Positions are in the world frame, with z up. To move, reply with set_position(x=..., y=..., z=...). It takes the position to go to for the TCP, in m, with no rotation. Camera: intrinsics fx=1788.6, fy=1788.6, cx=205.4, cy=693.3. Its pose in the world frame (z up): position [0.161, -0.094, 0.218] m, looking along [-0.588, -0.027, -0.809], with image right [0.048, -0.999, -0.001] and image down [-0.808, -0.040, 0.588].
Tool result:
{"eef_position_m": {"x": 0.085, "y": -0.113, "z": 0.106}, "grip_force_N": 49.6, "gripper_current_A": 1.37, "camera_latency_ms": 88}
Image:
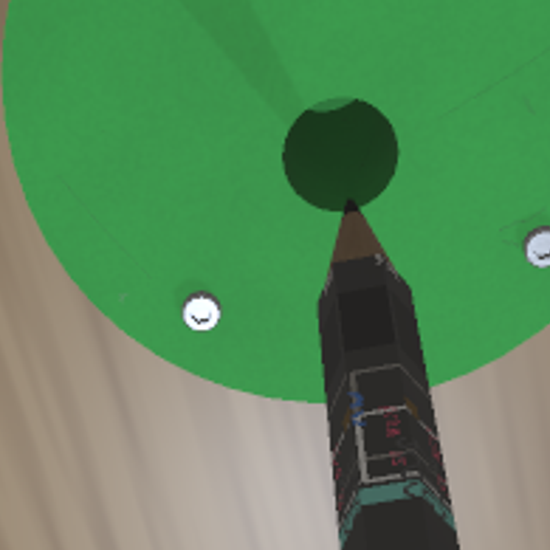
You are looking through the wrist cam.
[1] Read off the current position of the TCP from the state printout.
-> {"x": 0.085, "y": -0.113, "z": 0.106}
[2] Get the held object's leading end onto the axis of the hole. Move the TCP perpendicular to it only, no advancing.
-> set_position(x=0.090, y=-0.112, z=0.106)
